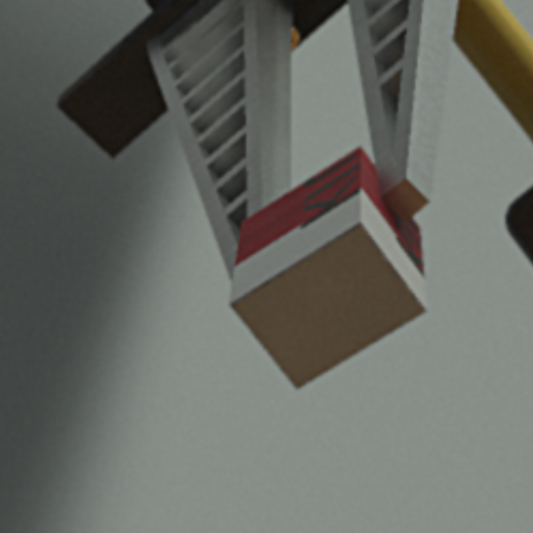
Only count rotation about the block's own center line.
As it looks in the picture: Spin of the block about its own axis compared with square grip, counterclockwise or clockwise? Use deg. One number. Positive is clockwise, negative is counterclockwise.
7.4

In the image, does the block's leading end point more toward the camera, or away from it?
toward
